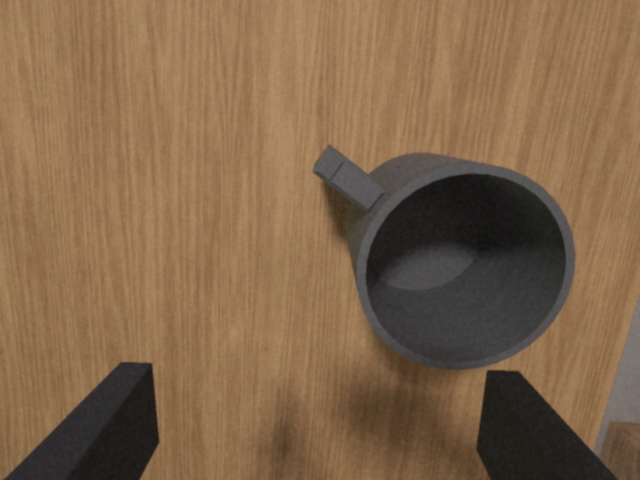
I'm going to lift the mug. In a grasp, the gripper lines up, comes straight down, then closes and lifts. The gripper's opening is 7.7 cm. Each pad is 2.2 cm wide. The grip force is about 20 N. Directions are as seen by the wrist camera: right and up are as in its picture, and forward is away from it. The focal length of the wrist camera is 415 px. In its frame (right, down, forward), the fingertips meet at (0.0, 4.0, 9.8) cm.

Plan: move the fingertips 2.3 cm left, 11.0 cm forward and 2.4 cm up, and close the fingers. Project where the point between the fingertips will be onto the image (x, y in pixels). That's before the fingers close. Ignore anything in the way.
(274, 270)

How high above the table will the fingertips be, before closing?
3.5 cm

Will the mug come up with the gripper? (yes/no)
no

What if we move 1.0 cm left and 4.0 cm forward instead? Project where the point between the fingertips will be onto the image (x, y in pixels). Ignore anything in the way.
(290, 359)

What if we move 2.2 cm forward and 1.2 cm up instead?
(318, 337)

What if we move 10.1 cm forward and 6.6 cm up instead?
(319, 186)

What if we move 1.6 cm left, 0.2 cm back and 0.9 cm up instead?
(250, 373)

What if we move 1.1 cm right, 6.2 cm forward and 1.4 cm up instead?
(347, 307)

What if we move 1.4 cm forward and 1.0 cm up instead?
(318, 348)

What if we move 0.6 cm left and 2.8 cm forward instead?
(300, 370)
